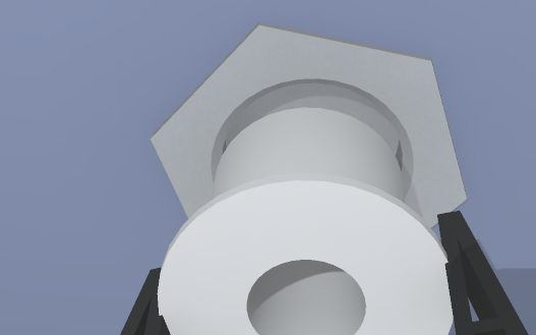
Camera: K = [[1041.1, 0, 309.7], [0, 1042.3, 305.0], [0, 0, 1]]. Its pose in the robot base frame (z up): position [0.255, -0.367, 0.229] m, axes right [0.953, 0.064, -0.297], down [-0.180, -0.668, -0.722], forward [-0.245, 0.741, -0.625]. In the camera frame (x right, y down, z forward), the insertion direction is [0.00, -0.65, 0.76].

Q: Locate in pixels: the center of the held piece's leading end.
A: (308, 193)

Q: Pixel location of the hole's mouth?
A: (312, 169)

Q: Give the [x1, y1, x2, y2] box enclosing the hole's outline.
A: [221, 88, 402, 241]

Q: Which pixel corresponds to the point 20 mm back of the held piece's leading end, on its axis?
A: (307, 257)

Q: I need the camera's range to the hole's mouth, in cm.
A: 20.5 cm

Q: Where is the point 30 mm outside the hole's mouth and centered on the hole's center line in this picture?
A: (312, 266)

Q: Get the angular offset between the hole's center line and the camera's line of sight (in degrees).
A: 33

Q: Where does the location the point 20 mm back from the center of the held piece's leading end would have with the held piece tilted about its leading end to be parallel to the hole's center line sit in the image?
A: (308, 262)

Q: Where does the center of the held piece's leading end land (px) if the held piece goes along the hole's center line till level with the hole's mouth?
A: (308, 144)

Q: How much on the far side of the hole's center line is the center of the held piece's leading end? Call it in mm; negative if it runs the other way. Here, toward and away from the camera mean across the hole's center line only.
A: -5.8

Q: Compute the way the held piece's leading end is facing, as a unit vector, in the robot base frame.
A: [-0.07, 1.00, -0.05]

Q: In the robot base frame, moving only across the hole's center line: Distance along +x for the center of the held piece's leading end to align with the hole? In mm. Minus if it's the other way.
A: -1.0

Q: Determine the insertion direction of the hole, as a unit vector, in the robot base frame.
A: [-0.07, 1.00, 0.00]

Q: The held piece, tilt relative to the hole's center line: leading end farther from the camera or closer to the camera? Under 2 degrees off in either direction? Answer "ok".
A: Farther

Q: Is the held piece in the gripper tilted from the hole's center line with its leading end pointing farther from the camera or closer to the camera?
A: Farther

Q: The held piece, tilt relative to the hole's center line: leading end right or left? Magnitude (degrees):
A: 1 degree right

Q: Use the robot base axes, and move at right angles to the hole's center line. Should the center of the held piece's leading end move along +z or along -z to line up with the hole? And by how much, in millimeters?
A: 5.7 mm -z

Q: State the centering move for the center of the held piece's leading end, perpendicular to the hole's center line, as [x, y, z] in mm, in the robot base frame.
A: [-1.0, -0.1, -5.7]
